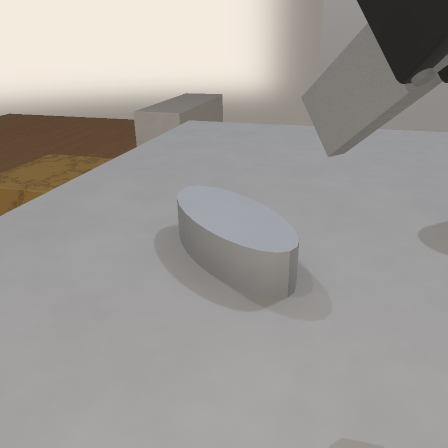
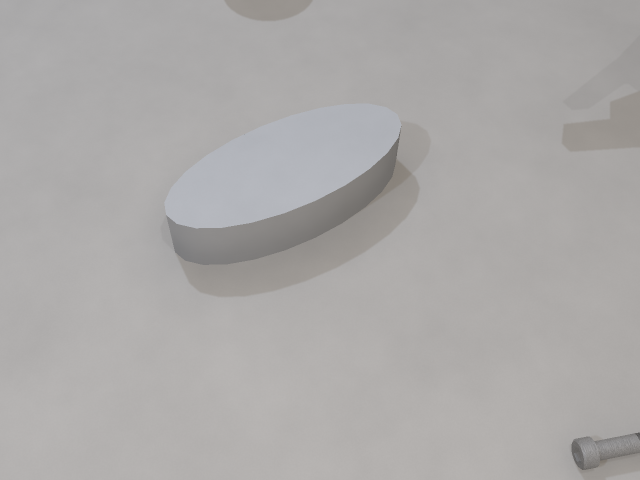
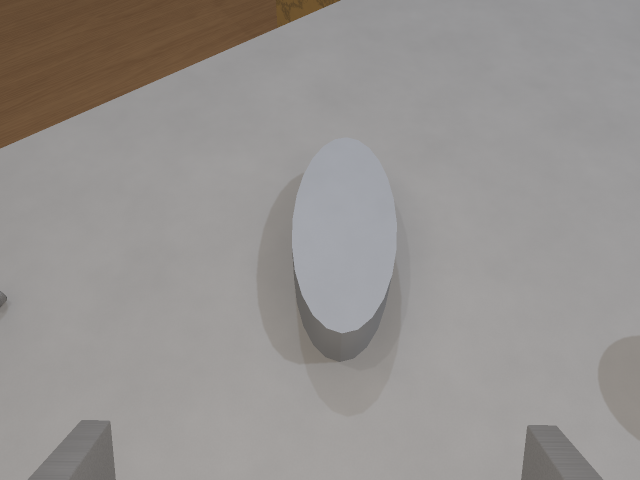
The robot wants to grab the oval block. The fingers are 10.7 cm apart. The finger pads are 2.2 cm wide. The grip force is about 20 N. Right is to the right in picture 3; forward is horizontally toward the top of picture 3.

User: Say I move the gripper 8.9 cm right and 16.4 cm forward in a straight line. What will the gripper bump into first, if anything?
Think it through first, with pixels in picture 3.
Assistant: Path of the gripper's tip: (318, 460) to (513, 80)
Height above the table: 14.4 cm to 14.4 cm
Nothing is in the way.
Answer: Nothing
